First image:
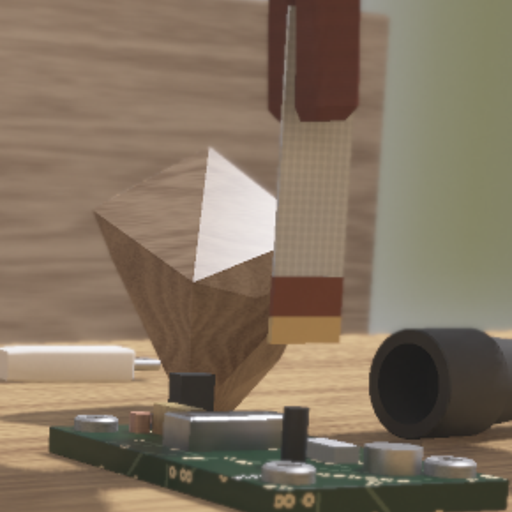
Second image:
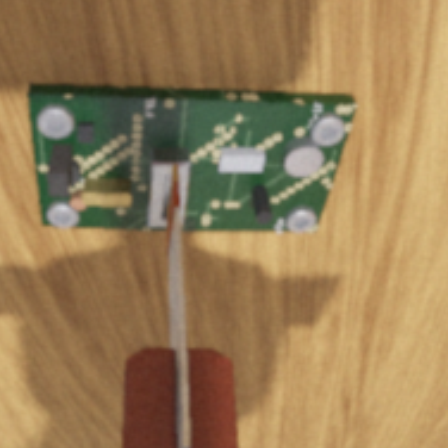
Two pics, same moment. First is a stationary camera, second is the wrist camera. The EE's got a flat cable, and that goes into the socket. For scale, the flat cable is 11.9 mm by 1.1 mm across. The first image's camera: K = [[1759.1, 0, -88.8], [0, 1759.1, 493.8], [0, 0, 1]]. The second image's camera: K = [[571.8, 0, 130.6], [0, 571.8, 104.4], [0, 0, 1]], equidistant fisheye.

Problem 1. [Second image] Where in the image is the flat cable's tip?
[172, 189]

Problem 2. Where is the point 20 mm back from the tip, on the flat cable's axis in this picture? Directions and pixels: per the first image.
[312, 208]

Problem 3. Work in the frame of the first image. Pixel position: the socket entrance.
[230, 413]

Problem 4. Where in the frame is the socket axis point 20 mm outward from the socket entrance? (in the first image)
[238, 277]

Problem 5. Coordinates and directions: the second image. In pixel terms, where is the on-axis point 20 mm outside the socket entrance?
[170, 276]

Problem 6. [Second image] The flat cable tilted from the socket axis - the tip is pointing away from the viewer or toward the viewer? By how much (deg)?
0 degrees

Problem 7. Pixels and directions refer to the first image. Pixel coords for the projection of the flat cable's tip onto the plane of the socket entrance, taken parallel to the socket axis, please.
[299, 411]

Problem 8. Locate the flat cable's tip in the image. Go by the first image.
[303, 343]

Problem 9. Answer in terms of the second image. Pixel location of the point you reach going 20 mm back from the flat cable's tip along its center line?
[175, 281]

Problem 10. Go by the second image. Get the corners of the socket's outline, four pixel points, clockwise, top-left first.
[165, 175], [175, 175], [170, 219], [162, 219]

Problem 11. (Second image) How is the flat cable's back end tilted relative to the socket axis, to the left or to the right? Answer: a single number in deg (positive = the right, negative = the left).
0

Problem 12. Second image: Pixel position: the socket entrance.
[168, 198]

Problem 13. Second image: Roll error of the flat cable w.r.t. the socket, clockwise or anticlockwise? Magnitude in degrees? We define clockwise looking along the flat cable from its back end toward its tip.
1 degree clockwise

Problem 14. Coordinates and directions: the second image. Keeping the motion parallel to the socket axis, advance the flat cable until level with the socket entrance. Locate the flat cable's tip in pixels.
[170, 152]

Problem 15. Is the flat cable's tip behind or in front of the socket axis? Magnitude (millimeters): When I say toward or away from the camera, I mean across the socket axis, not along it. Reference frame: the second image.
12.2 mm in front

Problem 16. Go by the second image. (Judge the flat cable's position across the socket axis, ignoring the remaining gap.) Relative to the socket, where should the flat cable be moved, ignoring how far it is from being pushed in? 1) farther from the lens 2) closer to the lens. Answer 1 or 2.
1
